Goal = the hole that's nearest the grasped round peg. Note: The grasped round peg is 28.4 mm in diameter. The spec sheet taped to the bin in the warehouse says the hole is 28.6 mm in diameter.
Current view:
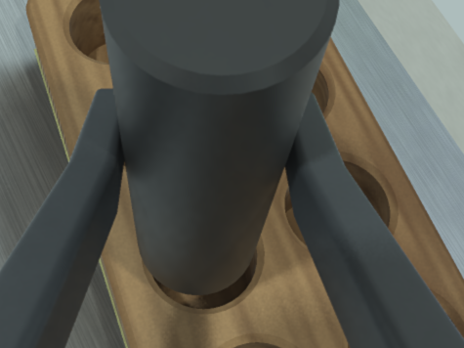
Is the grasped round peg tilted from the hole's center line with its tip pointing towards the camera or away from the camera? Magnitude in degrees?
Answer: 4° away
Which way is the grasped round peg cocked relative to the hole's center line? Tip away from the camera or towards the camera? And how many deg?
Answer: 4° away
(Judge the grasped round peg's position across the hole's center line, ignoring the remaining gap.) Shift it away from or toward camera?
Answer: Away
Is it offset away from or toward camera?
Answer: Toward
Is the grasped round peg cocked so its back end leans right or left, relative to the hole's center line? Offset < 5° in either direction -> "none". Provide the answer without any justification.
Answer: none
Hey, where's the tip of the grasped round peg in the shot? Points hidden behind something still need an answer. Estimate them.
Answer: x=196, y=236
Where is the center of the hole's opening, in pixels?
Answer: x=202, y=251
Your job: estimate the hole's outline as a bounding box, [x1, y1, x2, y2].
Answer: [148, 200, 257, 307]
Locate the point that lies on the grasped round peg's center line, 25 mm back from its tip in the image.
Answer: x=199, y=204
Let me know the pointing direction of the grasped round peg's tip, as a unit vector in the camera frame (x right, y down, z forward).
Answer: [-0.01, 0.46, 0.89]
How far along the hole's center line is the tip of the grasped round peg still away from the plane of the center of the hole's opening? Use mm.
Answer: 17.3 mm
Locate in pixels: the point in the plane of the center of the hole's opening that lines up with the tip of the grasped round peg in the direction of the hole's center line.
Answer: x=195, y=259
